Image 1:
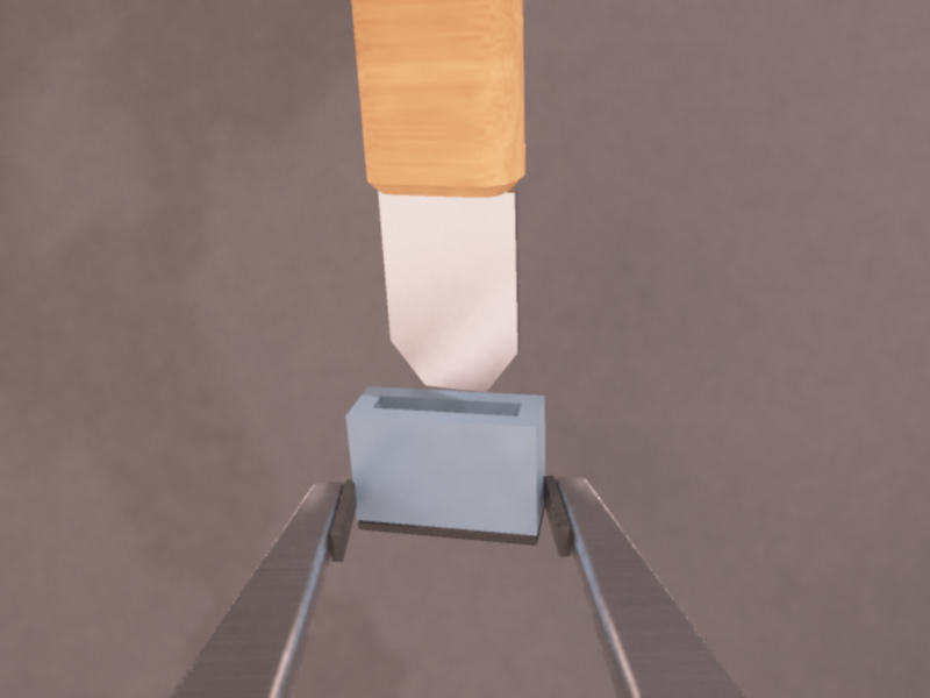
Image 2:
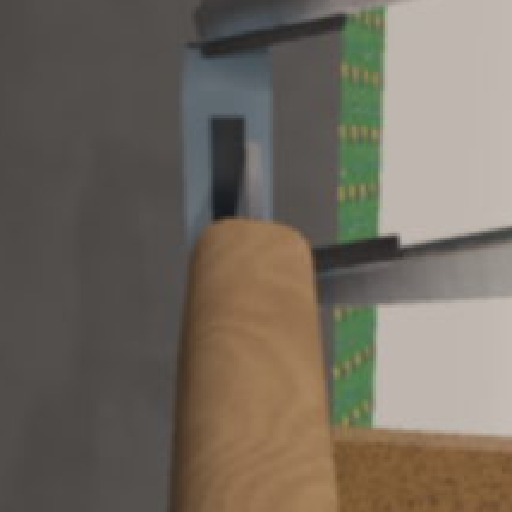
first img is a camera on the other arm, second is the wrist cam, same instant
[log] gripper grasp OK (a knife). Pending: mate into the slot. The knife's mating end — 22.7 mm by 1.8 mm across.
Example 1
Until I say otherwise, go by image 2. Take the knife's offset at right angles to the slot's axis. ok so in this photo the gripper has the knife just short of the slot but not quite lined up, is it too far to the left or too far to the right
too far to the right
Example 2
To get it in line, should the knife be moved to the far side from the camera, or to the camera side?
To the far side from the camera, 2.4 mm.
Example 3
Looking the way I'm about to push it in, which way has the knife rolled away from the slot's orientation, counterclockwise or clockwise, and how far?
Clockwise, 8°.
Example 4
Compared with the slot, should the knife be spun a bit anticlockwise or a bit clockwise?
anticlockwise
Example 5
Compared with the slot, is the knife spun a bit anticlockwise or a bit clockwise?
clockwise
